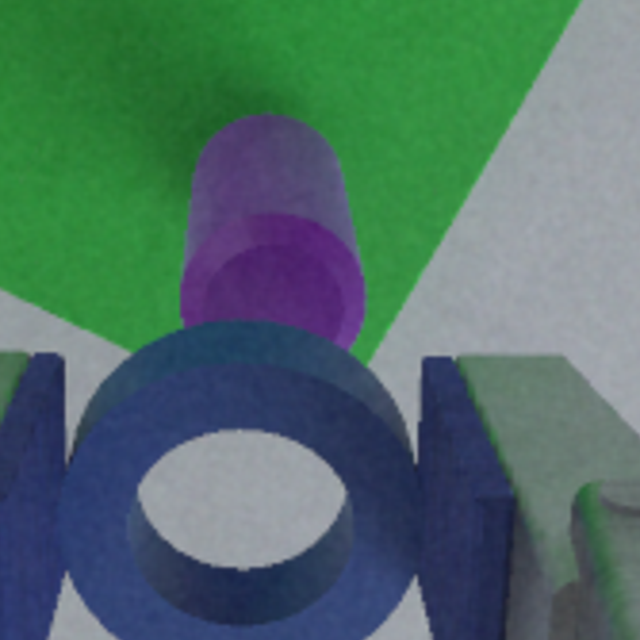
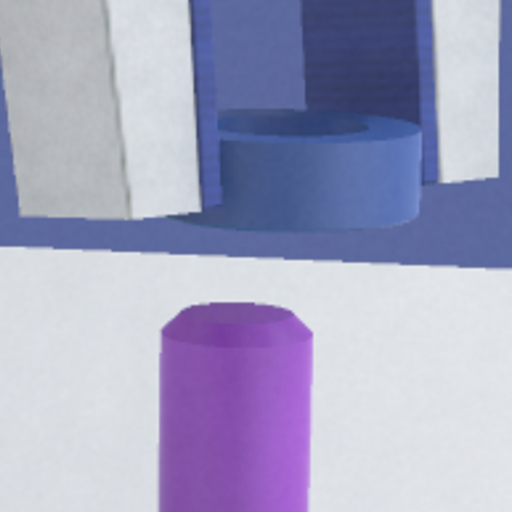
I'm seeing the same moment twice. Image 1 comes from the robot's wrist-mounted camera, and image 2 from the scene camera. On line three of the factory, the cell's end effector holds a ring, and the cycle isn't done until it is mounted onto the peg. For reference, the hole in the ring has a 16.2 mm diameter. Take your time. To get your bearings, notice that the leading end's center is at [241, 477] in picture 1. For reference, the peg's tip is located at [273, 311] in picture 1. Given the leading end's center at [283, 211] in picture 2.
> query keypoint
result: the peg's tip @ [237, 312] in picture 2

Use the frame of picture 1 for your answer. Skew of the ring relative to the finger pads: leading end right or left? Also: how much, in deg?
0°

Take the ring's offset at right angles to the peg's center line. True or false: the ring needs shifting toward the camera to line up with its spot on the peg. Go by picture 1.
True

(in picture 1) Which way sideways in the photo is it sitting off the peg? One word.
left

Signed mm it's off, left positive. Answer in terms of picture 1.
2.7 mm

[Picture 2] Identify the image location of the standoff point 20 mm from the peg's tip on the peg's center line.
[241, 115]

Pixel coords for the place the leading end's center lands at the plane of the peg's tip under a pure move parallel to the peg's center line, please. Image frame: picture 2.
[280, 330]

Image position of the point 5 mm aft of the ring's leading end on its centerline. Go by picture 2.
[284, 159]

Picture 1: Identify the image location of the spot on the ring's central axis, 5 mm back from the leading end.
[241, 509]

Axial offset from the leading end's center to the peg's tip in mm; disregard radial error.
11.8 mm

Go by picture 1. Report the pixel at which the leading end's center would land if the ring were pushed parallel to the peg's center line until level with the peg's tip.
[242, 412]

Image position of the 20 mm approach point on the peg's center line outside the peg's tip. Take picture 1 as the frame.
[278, 416]

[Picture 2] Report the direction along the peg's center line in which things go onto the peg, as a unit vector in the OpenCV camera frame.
[-0.02, 0.98, 0.20]

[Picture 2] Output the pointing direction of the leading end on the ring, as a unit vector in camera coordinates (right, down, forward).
[-0.02, 0.98, 0.20]

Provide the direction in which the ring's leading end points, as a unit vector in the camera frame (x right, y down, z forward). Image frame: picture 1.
[0.01, -0.34, 0.94]
